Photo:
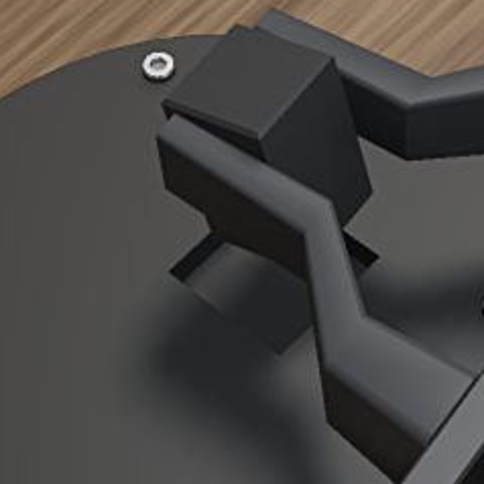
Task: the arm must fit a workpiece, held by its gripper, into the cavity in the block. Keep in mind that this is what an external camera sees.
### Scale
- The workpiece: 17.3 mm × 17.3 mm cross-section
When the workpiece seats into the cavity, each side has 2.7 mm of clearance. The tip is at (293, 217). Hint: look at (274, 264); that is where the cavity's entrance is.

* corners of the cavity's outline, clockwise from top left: (167, 271), (269, 177), (380, 256), (279, 356)
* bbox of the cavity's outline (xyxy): [167, 177, 380, 356]
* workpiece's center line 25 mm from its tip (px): (252, 95)
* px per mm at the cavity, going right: 6.7
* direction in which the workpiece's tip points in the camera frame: [0.20, 0.63, 0.75]
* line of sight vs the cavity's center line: 33°
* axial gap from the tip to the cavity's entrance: 9.1 mm
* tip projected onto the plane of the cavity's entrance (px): (296, 251)

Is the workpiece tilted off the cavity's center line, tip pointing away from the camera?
no

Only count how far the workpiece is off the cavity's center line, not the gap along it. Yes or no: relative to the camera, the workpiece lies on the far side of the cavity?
Yes

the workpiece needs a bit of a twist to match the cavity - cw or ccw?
cw

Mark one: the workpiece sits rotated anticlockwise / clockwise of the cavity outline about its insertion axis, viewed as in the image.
anticlockwise
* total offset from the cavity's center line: 4.0 mm
